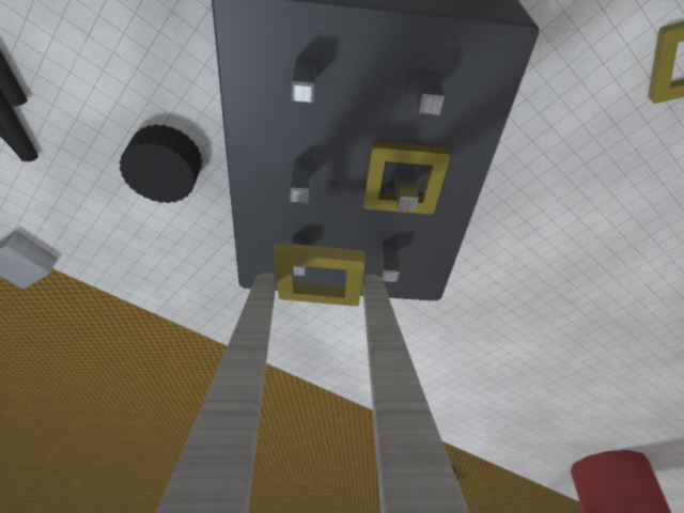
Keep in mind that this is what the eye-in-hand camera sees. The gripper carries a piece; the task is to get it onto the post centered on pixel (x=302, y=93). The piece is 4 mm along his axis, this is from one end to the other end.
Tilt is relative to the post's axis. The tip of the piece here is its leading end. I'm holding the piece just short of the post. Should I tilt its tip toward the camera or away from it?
Away from the camera.
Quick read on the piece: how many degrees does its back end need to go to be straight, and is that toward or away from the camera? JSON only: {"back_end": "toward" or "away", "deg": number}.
{"back_end": "toward", "deg": 10.2}
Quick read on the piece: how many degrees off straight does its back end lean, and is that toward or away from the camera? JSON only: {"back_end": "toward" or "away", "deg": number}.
{"back_end": "away", "deg": 10.2}
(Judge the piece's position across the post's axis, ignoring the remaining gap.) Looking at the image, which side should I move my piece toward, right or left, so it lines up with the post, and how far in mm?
Left, 10 mm
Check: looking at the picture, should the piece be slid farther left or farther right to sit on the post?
Farther left
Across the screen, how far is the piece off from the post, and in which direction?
10 mm to the right
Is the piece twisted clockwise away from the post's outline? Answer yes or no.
No
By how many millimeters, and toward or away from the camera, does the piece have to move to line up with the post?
48 mm toward the camera.
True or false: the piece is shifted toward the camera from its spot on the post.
False
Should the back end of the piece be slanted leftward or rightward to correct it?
It should be slanted rightward.
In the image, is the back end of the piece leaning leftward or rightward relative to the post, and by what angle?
Leftward, 2.9°
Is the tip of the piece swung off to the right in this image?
Yes.
